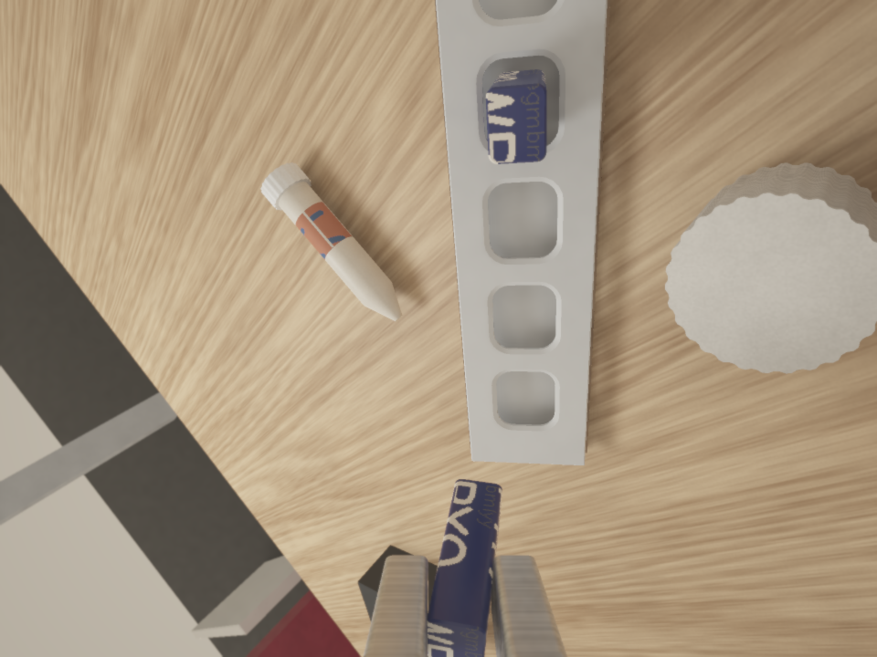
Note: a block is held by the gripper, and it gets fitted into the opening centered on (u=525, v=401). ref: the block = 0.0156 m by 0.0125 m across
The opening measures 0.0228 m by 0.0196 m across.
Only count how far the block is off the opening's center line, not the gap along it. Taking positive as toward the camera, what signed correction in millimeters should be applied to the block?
-0.7 mm

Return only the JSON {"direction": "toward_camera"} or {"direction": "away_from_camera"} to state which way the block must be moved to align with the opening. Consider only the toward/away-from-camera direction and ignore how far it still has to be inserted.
{"direction": "away_from_camera"}

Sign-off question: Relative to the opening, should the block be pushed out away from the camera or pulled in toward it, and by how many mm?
Out away from the camera, 0.7 mm

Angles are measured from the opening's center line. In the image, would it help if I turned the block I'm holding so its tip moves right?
No

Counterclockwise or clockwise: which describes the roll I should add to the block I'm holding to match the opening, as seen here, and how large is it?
Counterclockwise, 5°.

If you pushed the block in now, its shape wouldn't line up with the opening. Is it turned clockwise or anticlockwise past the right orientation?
It's turned clockwise past it.

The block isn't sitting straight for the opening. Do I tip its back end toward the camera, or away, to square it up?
Toward

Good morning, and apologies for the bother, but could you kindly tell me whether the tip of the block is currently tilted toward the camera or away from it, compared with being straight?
Toward

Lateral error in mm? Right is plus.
-11.8 mm

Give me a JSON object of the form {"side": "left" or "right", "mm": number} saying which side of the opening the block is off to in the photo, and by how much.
{"side": "left", "mm": 11.8}

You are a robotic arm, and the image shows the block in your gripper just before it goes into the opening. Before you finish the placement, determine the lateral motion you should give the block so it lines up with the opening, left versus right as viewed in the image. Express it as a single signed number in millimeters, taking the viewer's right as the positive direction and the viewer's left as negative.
+11.8 mm
